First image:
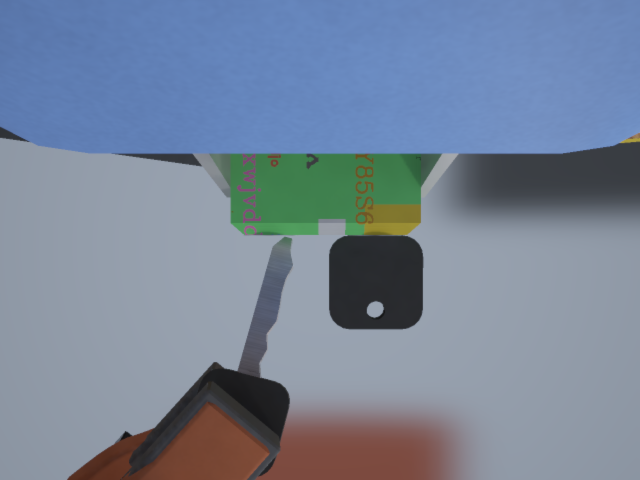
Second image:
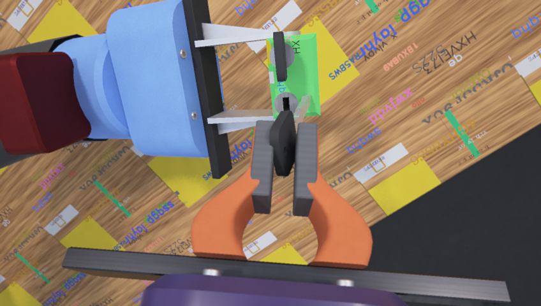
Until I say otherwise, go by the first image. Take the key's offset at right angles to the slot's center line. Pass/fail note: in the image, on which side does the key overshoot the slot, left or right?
Right
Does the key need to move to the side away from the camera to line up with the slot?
No
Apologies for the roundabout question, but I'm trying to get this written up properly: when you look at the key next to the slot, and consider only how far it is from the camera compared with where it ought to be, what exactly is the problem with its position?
It's too far from the camera
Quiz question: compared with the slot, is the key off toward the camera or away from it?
Away from it
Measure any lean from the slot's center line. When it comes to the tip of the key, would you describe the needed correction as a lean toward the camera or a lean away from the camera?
Toward
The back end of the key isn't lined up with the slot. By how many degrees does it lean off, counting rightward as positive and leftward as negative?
-15°
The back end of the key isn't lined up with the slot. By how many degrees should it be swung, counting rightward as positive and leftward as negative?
+15°
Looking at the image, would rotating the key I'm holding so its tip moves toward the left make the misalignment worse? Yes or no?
No
